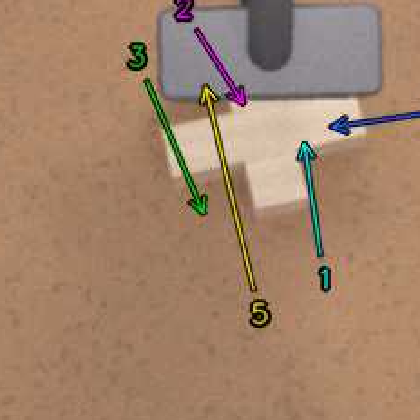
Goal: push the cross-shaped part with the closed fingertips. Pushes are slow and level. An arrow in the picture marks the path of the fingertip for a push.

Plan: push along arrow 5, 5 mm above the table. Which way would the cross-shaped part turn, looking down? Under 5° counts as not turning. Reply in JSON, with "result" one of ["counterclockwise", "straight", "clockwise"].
{"result": "clockwise"}
